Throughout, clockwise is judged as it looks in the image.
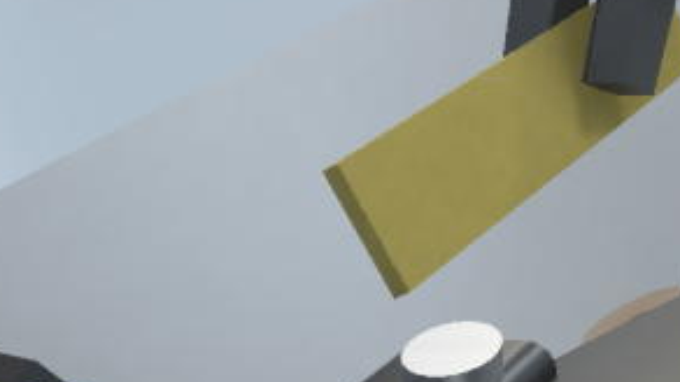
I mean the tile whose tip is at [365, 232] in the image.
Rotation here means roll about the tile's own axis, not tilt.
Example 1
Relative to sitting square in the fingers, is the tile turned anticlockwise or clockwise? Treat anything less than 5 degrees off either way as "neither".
Anticlockwise
